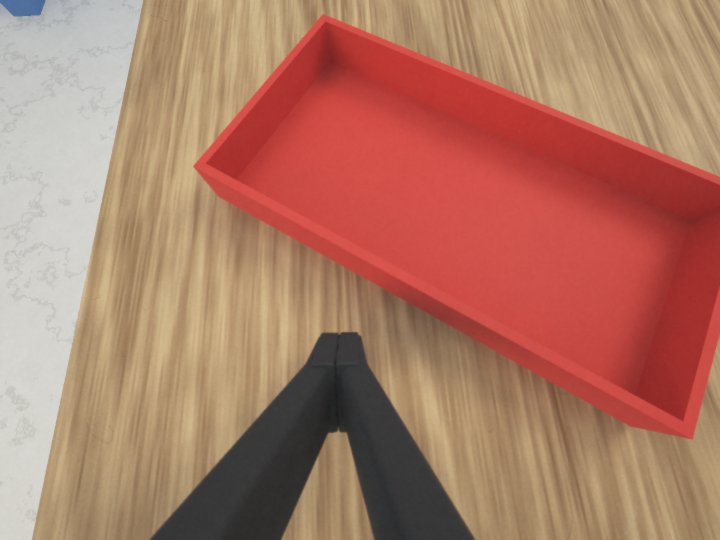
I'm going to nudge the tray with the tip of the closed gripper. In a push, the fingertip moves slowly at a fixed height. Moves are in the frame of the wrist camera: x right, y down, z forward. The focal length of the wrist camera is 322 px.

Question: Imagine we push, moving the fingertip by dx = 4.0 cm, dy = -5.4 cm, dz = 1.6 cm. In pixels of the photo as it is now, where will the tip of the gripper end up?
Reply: (429, 235)

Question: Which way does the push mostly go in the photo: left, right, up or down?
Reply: up

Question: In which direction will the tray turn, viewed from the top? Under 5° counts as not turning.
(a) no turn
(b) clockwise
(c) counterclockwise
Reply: a
